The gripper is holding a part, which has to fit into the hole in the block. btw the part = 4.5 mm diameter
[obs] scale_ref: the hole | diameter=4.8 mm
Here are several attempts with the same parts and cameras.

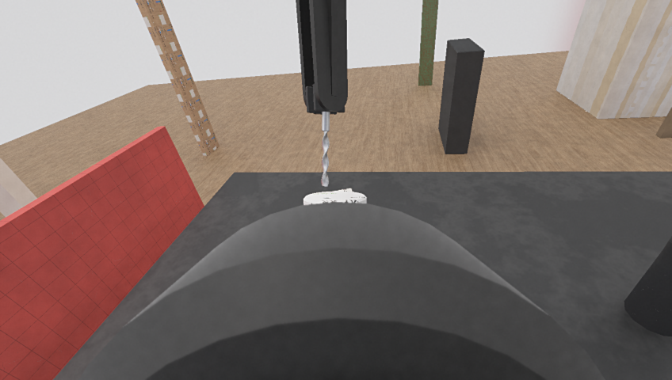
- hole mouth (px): (327, 197)

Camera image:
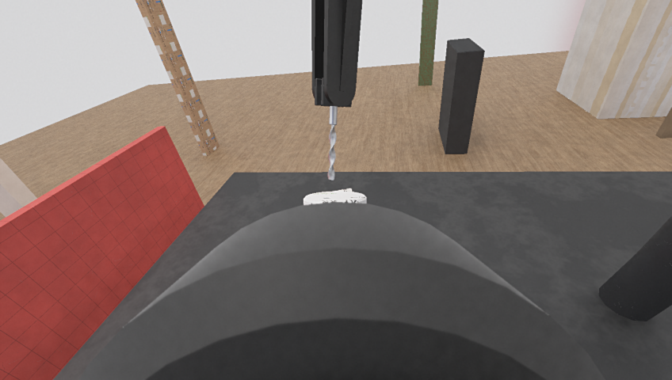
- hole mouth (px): (327, 197)

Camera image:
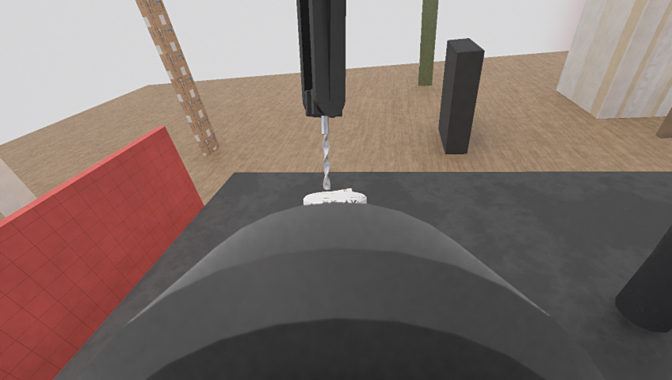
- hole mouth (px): (327, 197)

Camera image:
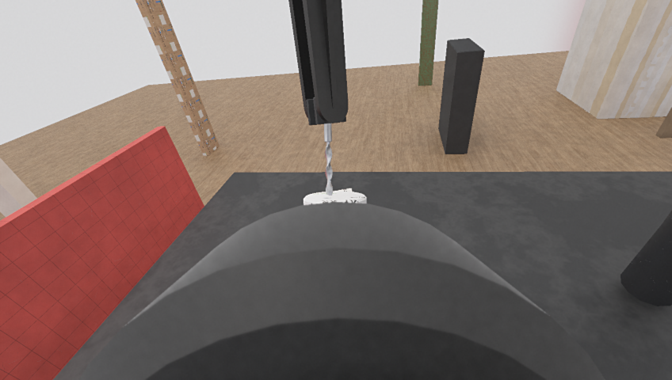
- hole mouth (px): (327, 197)
